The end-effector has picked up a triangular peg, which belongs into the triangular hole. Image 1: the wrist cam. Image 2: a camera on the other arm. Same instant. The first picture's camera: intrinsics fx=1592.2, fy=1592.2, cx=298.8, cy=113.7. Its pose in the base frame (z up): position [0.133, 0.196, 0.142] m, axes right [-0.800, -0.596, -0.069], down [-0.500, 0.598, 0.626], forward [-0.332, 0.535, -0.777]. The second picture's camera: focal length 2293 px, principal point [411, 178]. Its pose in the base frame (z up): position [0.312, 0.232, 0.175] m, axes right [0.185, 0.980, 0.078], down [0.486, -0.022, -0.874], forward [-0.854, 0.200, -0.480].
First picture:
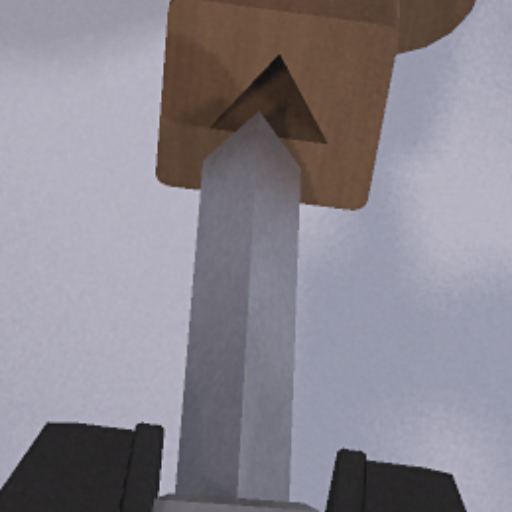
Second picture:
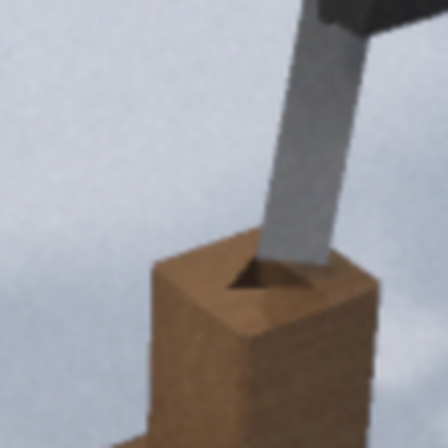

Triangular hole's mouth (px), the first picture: [272, 109]
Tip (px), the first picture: [254, 147]
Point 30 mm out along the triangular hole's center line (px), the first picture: [236, 381]
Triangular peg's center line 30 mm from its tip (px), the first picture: [234, 480]
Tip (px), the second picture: [288, 253]
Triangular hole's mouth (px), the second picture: [266, 274]
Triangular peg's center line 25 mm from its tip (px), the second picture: [326, 44]
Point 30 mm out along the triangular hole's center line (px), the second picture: [280, 36]
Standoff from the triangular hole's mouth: 2.7 mm
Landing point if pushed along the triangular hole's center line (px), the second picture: [287, 273]
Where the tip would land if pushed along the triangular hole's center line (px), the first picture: [257, 126]
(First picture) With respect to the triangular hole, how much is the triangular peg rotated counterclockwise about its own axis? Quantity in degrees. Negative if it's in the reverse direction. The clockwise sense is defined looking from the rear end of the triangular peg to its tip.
0
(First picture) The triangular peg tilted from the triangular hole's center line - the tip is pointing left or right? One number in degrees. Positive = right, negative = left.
-4
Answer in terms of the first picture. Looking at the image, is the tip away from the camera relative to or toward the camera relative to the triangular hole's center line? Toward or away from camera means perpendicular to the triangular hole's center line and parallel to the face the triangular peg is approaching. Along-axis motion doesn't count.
Away
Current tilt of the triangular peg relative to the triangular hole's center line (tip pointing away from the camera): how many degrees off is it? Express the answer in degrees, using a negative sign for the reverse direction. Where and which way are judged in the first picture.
-12
